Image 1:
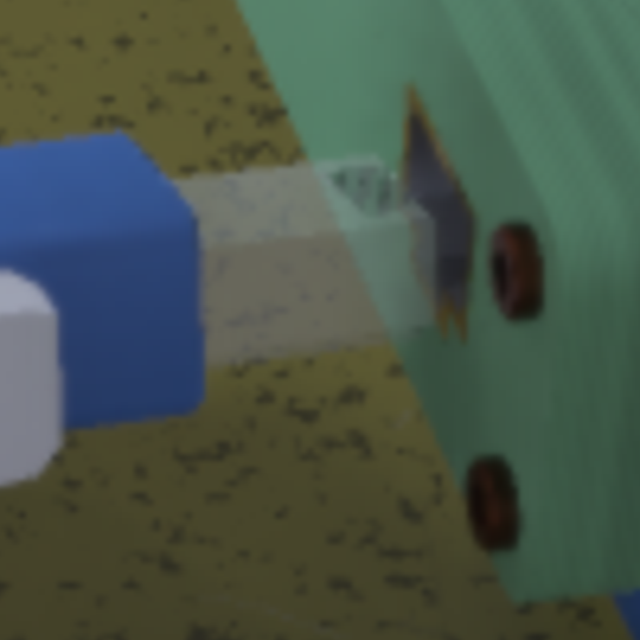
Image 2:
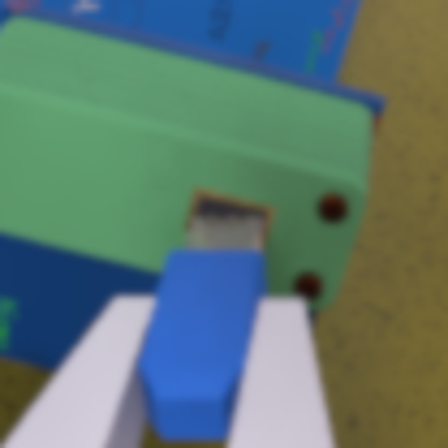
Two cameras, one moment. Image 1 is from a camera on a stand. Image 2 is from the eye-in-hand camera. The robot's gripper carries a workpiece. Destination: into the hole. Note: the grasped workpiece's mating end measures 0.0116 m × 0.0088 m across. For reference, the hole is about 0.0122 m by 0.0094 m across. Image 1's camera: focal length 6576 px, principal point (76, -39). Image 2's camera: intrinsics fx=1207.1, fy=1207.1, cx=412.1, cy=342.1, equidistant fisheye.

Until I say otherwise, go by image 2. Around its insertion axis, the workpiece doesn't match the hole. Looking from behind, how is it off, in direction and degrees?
Counter-clockwise by 17°
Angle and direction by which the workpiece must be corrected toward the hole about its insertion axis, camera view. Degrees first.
17° clockwise
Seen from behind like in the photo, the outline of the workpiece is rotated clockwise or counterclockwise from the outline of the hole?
counterclockwise
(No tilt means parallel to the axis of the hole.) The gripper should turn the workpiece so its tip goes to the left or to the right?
So the tip goes to the right.
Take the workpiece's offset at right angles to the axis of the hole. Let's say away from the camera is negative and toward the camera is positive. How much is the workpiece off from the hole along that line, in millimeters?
-1.6 mm
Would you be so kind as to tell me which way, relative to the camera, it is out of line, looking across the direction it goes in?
Away from the camera
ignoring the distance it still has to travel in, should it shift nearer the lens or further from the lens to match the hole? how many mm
nearer the lens, 1.6 mm
